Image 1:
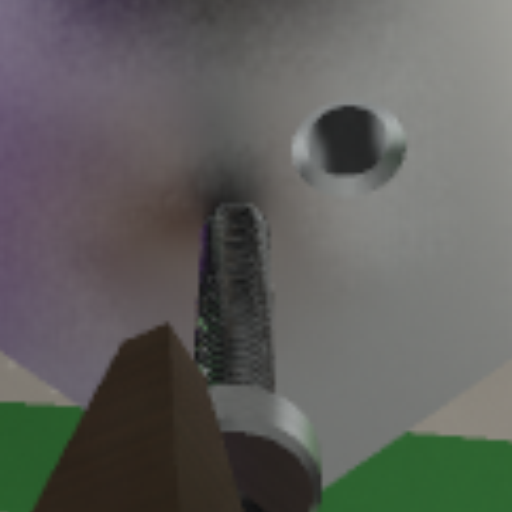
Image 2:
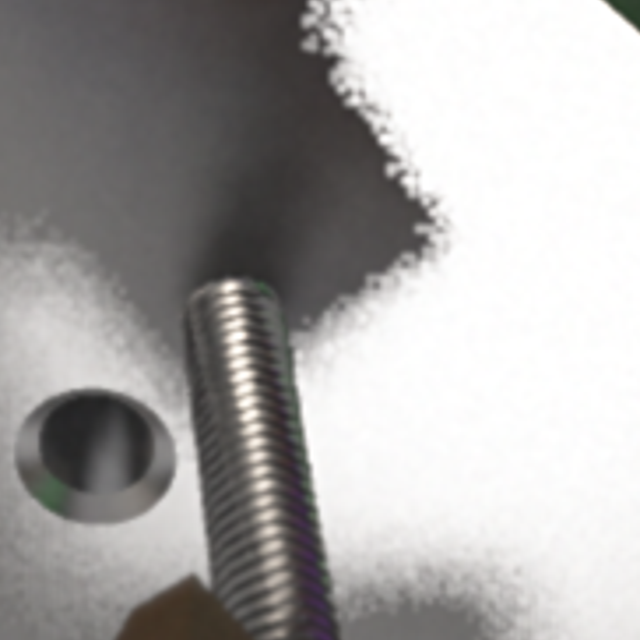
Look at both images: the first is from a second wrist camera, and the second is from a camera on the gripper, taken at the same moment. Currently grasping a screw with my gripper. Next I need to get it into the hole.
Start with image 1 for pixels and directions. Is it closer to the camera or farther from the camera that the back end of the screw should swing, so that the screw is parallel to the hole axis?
Farther
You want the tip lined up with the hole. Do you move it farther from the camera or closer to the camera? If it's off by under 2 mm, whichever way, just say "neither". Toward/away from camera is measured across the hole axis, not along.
Closer
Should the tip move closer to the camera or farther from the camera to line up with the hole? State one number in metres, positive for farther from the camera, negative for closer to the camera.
-0.008
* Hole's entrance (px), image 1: [349, 149]
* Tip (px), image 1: [235, 231]
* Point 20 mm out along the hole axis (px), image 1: [373, 248]
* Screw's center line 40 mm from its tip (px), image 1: [232, 436]
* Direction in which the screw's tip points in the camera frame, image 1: [0.01, -0.64, 0.77]
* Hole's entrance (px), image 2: [95, 458]
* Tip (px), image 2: [233, 320]
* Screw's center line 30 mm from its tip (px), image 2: [274, 609]
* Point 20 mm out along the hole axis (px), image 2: [85, 622]
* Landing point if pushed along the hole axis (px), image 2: [232, 316]
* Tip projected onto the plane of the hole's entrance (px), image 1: [235, 228]
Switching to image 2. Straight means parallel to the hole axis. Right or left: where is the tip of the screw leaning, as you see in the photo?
left
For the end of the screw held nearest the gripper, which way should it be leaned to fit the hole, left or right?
left
